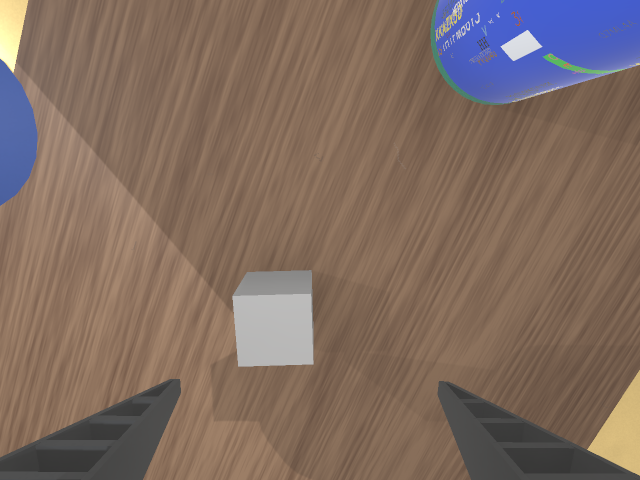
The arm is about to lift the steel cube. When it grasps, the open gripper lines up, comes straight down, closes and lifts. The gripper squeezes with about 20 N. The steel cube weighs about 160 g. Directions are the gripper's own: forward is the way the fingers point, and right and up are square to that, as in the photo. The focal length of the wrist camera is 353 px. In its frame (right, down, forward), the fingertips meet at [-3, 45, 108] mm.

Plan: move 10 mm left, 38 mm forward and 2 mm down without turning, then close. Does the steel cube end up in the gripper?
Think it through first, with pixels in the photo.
Open fingertips: [191, 331] and [382, 333]
Their height above the table: 9 mm
Way in: clear.
The fingers overlap it by 19 mm from their tips.
Width at the pads: 27 mm
Once gripped, the pads press on it head-on.
Weight: about 160 g
Center of mass: [277, 314], 10 mm horizontally from the middle of where it's gripped
The pads can hold that.
Answer: Yes.

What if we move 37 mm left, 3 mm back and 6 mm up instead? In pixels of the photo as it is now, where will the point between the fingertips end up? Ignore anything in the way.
[183, 373]

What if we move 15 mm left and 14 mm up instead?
[260, 343]
